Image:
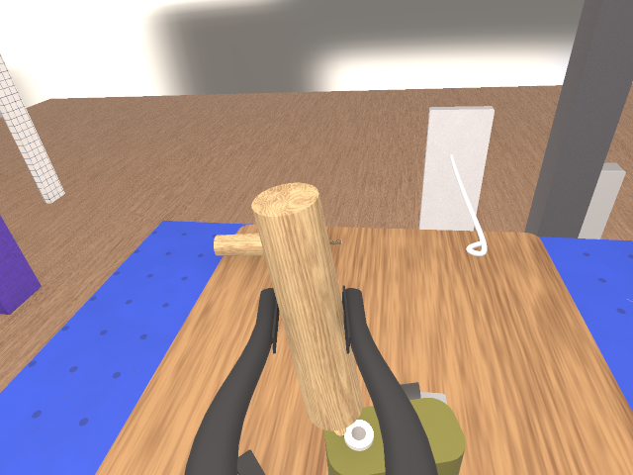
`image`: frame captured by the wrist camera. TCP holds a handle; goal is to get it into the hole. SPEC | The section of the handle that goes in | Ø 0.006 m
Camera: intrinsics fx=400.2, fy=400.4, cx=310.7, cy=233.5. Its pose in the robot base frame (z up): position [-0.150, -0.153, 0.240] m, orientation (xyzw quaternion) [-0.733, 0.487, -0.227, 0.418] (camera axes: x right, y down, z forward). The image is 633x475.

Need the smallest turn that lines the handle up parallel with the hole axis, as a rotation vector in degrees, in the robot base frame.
[5, 2, 0]

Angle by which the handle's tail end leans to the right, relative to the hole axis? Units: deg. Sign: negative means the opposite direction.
-6

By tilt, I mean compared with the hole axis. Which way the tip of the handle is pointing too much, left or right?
It points too much to the right.

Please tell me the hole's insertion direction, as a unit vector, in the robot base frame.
[0.00, 0.00, -1.00]

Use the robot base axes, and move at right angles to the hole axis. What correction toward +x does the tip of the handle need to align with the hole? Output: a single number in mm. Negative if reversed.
3.7

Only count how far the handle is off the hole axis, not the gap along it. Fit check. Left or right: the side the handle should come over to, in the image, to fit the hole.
Right

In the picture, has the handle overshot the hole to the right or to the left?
It has overshot to the left.

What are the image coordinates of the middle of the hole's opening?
(358, 433)

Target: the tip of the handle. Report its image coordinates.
(340, 430)

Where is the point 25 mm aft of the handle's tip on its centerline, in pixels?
(333, 398)

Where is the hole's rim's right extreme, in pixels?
(366, 433)

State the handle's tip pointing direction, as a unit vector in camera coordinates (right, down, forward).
[0.17, 0.83, 0.54]

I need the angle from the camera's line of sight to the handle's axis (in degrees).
31 deg

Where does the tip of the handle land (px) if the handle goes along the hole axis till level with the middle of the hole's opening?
(340, 434)
